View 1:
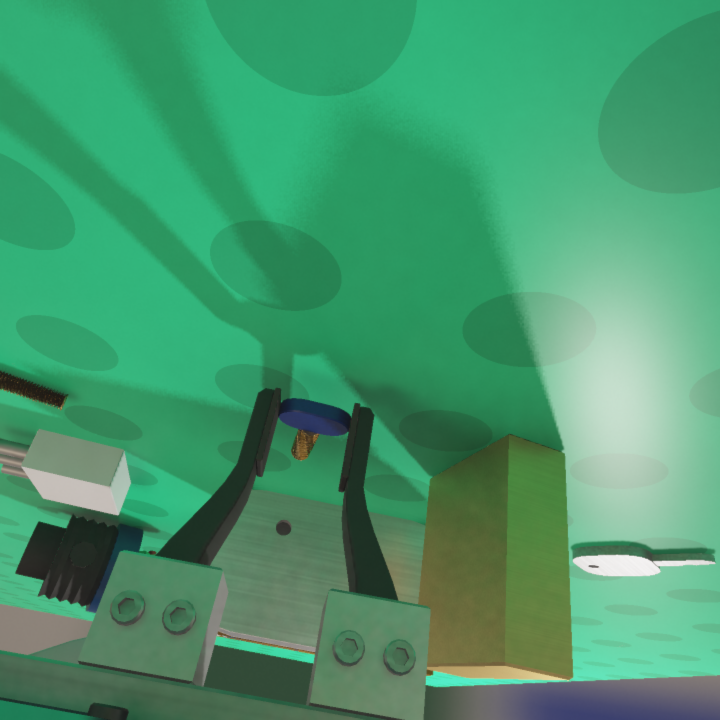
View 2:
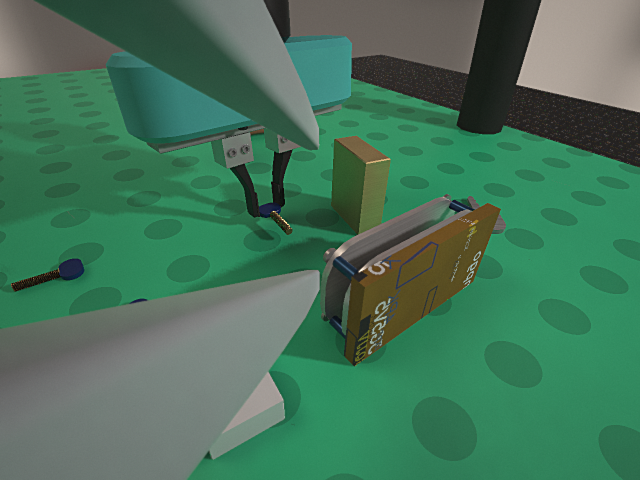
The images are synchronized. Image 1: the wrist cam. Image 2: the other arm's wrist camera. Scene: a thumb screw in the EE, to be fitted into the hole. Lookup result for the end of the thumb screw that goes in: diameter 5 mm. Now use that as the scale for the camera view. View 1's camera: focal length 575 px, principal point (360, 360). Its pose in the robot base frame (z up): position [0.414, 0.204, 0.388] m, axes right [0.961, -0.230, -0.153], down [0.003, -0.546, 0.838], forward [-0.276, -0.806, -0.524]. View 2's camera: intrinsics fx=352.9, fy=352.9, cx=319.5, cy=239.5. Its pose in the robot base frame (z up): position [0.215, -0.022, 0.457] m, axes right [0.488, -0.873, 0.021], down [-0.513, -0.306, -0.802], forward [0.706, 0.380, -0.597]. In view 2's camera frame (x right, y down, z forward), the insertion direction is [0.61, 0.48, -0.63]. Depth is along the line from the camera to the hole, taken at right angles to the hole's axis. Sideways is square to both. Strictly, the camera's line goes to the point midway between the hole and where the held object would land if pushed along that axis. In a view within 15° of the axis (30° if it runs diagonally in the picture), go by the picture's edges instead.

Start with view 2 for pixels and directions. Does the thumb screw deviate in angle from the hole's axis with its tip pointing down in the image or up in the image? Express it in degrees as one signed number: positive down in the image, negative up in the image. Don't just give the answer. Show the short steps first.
Tip at (289, 231)
30 mm back along its center line: (266, 206)
If it were straight, that would be at (263, 210)
The difference has a component of 4.3 px up in the image
At about 1.53 px/mm, that's 4.3 / 1.53 = 2.8 mm
Its back end leans asin(2.8 / 30) = 5° that way, so its tip points down in the image
Final answer: 5
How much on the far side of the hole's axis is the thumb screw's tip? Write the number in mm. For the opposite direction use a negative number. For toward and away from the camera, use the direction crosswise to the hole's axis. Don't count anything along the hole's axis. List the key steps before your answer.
View 2: tip at (289, 231), hole at (362, 287)
View 1: tip at (300, 451), hole at (283, 527)
Let g be the gap along the axis, d the offset away from view 2's camera, and s the offset downward in view 2
s ≈ 1.9 mm
In view 2 it looks 54.5 mm out along the axis: 0.88 g - 0.48 d = 54.5
In view 1 it looks 19.0 mm out along the axis: 0.25 g + 0.76 d + 0.6 s = 19.0
Solving: g = 63.4 mm, d = 2.7 mm
Final answer: 2.7
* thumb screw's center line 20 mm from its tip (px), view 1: (311, 426)
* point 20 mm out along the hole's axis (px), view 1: (287, 511)
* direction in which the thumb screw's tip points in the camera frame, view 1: [-0.21, 0.42, 0.88]
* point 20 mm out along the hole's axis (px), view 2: (335, 265)
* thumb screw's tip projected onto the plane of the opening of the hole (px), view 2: (361, 292)
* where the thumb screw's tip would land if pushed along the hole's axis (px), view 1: (286, 518)
